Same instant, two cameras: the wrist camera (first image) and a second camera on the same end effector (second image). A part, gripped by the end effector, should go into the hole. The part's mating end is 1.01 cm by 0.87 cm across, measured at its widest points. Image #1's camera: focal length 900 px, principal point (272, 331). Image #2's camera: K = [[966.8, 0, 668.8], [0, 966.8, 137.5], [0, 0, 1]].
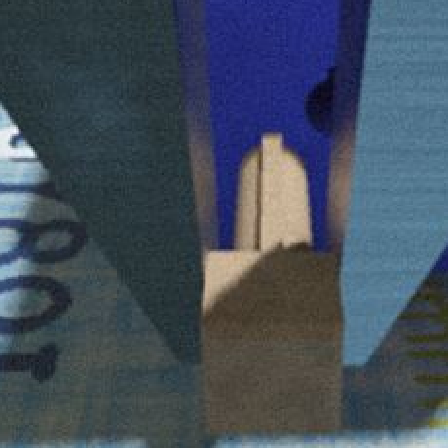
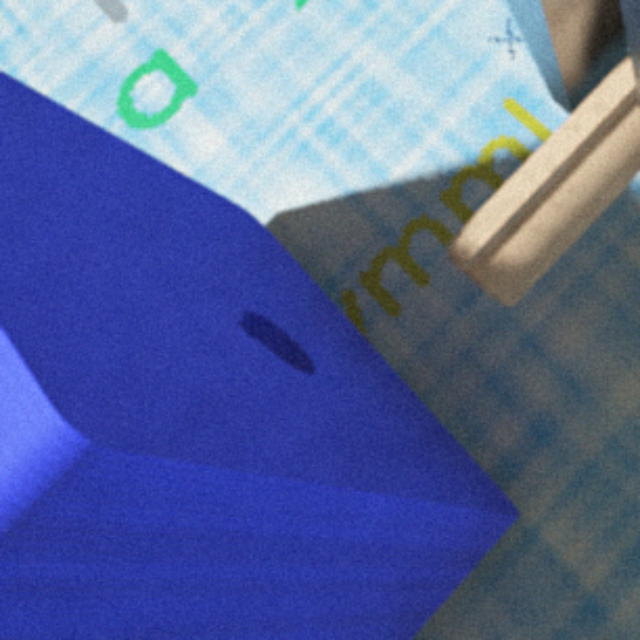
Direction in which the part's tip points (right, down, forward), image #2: [-0.68, 0.72, -0.10]
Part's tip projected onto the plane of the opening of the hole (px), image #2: (349, 415)
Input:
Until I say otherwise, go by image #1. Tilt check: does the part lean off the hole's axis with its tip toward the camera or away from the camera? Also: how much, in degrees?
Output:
Away, 3.6°
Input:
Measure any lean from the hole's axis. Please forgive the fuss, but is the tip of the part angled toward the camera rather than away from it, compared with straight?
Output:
No
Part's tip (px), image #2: (478, 277)
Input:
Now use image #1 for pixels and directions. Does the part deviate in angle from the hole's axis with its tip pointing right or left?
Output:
Right
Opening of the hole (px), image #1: (335, 107)
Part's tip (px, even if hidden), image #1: (272, 173)
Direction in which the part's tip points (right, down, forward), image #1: [0.00, -0.55, 0.84]
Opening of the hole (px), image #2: (279, 342)
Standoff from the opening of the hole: 1.7 cm
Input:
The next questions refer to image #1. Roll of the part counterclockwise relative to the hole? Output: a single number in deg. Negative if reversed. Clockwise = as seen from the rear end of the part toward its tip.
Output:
0.0
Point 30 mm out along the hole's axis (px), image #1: (360, 206)
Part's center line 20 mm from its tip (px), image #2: (621, 127)
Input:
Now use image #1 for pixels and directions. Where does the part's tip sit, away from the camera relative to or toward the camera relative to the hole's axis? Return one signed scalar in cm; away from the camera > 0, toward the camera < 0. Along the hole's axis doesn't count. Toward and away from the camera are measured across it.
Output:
0.0
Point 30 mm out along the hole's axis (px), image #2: (498, 116)
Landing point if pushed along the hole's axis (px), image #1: (267, 120)
